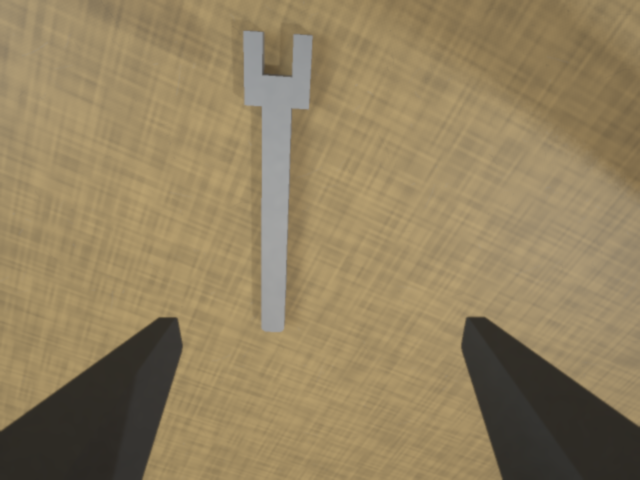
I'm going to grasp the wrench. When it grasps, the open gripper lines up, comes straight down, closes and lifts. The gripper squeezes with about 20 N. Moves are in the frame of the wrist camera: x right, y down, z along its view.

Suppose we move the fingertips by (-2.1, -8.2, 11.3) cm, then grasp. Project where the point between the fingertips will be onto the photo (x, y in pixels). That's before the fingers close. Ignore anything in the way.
(286, 151)

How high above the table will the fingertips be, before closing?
0.3 cm

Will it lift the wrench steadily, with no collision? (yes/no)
yes

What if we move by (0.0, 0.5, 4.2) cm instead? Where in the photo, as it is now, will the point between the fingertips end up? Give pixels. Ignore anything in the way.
(321, 321)

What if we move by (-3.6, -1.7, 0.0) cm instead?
(212, 278)

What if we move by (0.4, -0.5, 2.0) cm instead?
(331, 307)
